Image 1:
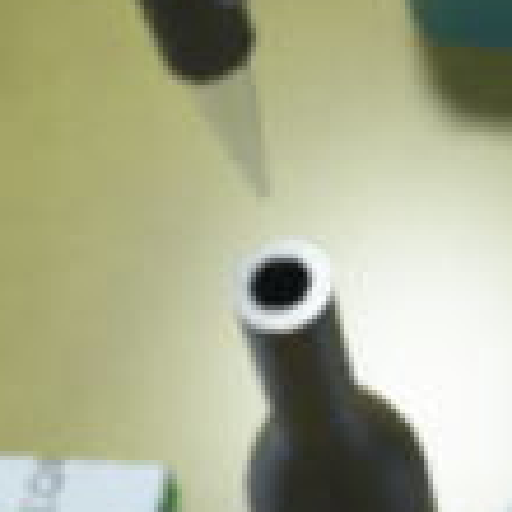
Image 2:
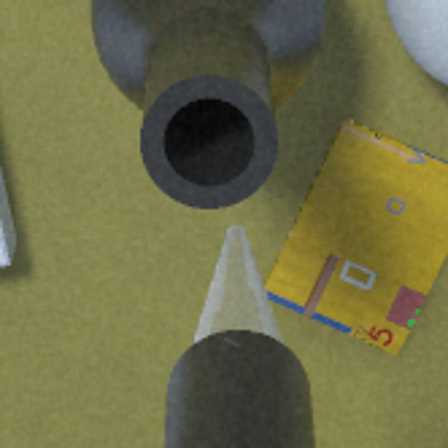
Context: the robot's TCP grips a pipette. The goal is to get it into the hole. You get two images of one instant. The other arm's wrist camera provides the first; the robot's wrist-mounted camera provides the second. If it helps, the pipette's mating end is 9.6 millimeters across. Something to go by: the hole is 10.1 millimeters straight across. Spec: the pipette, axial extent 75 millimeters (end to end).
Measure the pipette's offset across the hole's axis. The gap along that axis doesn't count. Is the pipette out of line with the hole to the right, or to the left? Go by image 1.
right

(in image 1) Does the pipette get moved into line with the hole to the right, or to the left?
left

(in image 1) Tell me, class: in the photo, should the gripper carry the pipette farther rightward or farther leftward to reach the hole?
It should carry it farther leftward.

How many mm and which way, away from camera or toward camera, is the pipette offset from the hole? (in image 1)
2.8 mm toward the camera.

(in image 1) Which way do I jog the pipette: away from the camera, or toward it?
away

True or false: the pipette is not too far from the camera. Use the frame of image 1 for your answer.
True

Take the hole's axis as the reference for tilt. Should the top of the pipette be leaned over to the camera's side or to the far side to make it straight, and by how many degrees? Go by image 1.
To the far side, 3 degrees.

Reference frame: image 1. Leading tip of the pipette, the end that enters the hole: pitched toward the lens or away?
Away

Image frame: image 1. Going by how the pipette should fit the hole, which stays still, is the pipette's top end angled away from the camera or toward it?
The top end is angled 3 degrees toward the camera.

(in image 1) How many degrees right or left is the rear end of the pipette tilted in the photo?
2° left.
